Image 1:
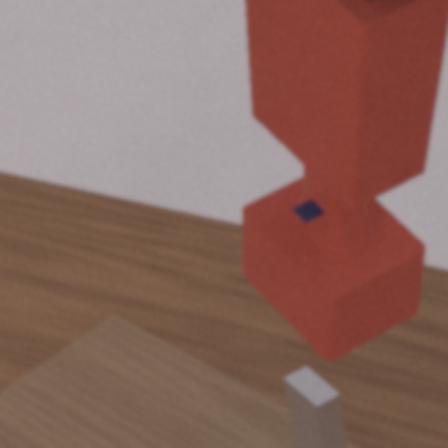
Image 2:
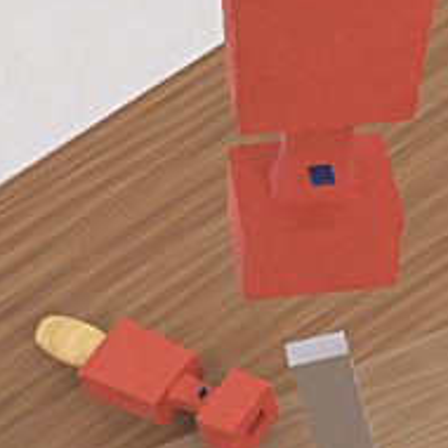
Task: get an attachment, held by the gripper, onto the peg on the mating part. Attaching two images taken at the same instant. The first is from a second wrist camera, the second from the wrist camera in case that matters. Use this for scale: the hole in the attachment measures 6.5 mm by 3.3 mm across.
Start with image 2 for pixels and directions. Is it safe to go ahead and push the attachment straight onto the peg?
Not yet. Tilt the attachment's upper end 13° left, pivoting on its lower end. Move the attachment 2.3 mm left and 2.2 mm towards the camera. Then guide it straight on.
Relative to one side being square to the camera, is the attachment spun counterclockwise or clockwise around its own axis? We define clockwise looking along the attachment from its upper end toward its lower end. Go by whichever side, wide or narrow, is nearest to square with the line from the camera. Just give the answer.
Counterclockwise
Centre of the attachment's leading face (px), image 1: (330, 293)
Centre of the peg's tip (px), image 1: (311, 386)
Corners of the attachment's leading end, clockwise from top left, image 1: (239, 273), (332, 225), (422, 313), (327, 365)
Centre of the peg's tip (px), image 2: (316, 348)
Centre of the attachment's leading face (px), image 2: (310, 250)
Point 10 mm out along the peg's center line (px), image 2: (298, 287)
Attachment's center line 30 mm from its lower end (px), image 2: (323, 11)
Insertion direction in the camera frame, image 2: [0.21, 0.61, 0.77]
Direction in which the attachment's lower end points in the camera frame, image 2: [-0.01, 0.64, 0.77]
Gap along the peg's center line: 12.4 mm
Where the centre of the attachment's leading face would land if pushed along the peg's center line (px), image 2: (332, 327)
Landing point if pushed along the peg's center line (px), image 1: (340, 386)
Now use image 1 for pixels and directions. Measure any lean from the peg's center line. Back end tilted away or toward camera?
toward
